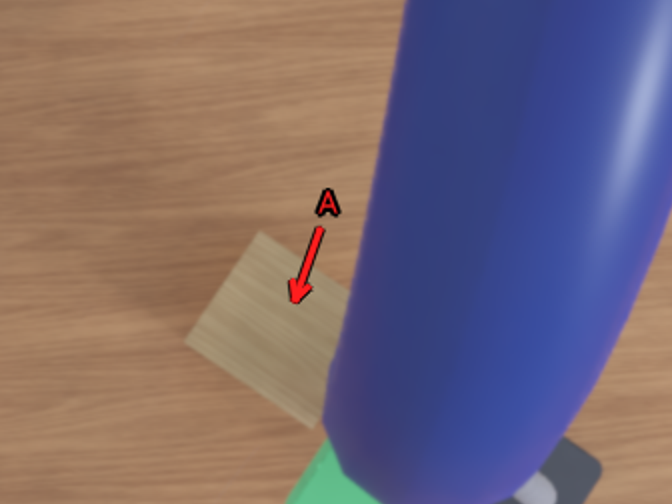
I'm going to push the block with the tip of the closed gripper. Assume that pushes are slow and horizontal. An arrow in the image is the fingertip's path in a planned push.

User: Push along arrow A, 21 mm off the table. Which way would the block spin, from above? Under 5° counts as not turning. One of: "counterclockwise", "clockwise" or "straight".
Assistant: straight
